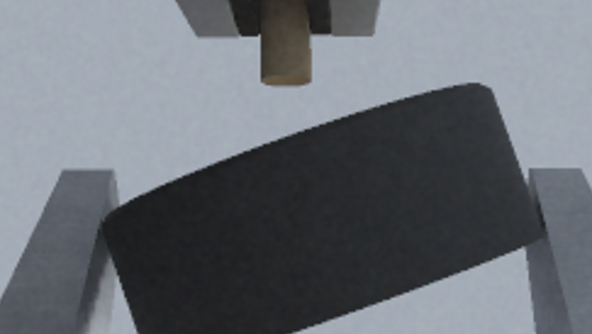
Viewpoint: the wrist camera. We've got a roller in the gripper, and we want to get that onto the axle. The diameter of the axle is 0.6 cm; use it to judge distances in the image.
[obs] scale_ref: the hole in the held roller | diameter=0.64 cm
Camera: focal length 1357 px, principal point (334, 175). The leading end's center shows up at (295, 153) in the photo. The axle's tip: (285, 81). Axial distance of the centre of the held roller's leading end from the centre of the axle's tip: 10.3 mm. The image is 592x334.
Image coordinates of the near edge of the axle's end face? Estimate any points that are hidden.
(285, 75)
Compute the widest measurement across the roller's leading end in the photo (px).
413 px
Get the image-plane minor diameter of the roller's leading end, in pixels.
35 px
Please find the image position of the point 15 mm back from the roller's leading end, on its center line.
(340, 282)
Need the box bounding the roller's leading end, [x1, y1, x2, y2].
[98, 80, 488, 222]
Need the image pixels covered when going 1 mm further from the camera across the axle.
2.0
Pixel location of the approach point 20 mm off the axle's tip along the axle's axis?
(285, 249)
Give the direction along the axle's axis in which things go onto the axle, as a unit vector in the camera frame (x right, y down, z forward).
[-0.01, -0.99, 0.16]
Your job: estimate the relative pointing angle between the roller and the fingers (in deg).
48°
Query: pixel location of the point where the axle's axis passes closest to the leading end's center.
(285, 167)
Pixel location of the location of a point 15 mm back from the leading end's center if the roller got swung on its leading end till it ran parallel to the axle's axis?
(295, 289)
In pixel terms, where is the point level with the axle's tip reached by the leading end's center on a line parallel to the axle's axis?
(295, 62)
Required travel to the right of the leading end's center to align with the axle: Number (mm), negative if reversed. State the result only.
-1.1
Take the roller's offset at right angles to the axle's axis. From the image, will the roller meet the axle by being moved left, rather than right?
Yes
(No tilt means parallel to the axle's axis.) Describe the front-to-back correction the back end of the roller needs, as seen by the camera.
Leaning toward the camera
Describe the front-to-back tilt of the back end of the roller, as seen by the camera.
Leaning away from the camera
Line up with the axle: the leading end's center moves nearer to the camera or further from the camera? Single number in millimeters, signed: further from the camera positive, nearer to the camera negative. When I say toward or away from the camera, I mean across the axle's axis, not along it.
9.1
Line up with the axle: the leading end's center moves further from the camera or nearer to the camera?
further
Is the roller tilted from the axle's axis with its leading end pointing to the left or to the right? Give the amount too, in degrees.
left, 19°
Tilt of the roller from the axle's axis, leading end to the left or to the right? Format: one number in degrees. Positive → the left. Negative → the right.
19
